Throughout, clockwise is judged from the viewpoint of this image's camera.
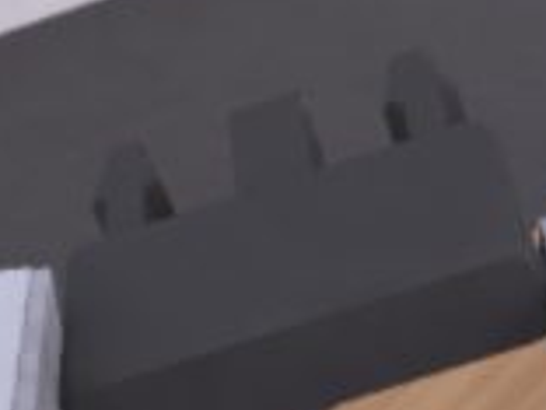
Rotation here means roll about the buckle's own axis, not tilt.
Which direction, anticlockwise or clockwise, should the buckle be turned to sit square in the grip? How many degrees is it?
13° clockwise
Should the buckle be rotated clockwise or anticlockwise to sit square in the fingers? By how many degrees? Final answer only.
13° clockwise
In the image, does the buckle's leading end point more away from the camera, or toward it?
Away
